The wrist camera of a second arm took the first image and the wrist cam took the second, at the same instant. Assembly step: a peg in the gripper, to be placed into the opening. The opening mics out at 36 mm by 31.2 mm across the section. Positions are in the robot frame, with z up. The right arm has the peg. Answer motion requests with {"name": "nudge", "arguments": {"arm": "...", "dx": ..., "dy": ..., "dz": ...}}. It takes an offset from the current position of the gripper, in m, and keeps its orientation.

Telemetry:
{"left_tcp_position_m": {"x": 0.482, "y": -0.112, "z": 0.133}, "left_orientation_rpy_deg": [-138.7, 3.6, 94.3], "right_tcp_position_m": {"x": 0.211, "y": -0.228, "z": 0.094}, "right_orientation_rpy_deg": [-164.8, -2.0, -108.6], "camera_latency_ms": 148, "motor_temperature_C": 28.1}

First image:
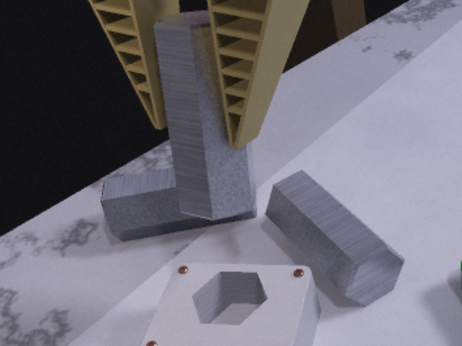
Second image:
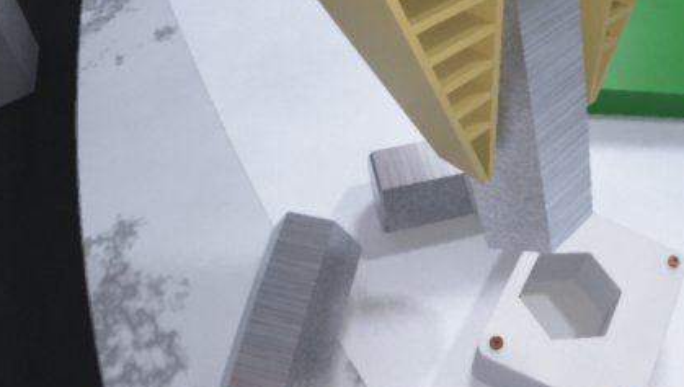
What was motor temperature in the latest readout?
28.1 C

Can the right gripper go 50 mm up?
{"name": "nudge", "arguments": {"arm": "right", "dx": 0.000, "dy": 0.000, "dz": 0.050}}

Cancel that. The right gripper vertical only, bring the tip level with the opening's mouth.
{"name": "nudge", "arguments": {"arm": "right", "dx": 0.000, "dy": 0.000, "dz": -0.036}}
